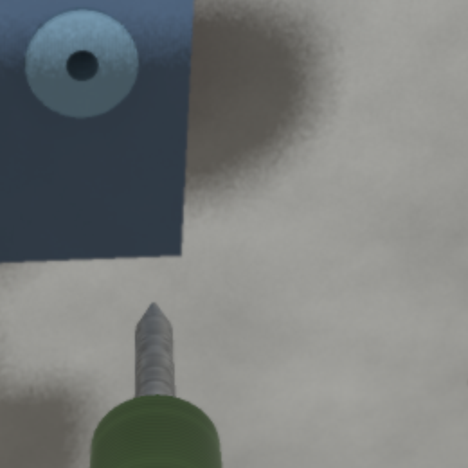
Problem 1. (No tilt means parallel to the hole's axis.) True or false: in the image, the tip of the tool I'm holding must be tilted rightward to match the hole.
False
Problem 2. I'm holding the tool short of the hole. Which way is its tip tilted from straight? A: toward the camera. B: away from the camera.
B
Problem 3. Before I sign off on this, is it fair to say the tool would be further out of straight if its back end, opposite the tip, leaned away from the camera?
No
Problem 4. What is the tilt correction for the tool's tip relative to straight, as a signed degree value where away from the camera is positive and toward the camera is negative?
-4°
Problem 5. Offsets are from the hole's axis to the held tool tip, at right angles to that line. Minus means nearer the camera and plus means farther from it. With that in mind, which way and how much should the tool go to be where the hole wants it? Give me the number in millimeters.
+1.9 mm
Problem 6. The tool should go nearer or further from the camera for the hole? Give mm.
Further, 1.9 mm.
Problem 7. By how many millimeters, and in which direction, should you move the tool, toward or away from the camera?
1.9 mm away from the camera
